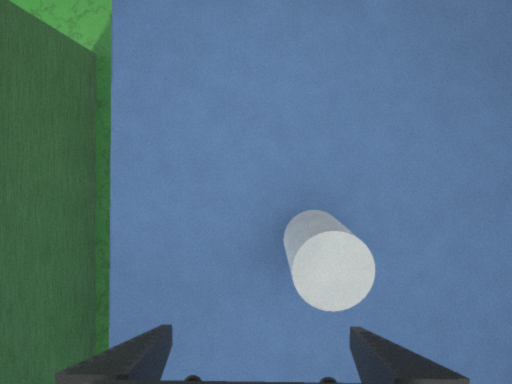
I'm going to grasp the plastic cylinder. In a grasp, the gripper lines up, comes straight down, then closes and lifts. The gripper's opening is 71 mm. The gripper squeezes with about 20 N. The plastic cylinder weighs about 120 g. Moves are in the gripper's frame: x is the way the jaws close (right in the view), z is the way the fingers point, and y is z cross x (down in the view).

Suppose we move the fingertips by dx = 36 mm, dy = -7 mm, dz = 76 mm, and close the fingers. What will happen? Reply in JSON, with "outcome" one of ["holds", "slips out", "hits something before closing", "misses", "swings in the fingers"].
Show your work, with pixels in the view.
Open fingertips: (261, 260) and (376, 261)
Their height above the table: 62 mm
Way in: clear.
The fingers overlap it by 14 mm from their tips.
Width at the pads: 47 mm
Once gripped, the pads press on it head-on.
Weight: about 120 g
Center of mass: (322, 253), 2 mm horizontally from the middle of where it's gripped
The pads can hold that.
Answer: {"outcome": "holds"}

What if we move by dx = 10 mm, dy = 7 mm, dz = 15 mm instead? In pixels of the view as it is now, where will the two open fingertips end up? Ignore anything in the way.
(204, 332) and (363, 334)

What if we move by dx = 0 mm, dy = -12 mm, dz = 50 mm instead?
(195, 265) and (326, 266)

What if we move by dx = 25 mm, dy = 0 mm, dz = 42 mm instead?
(241, 293) and (378, 294)

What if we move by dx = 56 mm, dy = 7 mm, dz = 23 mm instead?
(304, 324) and (458, 326)

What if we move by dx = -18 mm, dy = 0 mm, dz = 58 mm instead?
(167, 281) and (292, 282)

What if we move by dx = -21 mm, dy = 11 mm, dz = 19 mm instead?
(138, 336) and (292, 338)

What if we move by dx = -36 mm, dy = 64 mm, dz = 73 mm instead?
(148, 370) and (260, 371)
